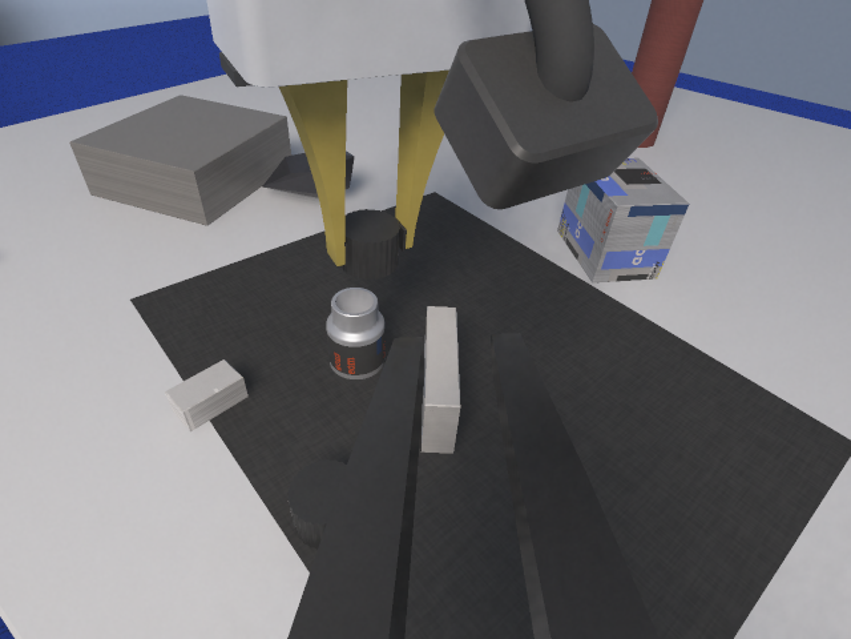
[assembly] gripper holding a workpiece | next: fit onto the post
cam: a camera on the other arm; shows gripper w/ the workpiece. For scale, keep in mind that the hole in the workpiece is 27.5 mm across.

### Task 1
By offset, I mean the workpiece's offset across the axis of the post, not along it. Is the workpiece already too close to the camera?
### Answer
No
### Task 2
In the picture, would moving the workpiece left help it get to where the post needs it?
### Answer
Yes
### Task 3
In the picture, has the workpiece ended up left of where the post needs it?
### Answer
No
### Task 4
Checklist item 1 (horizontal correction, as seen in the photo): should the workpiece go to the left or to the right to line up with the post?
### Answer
Left
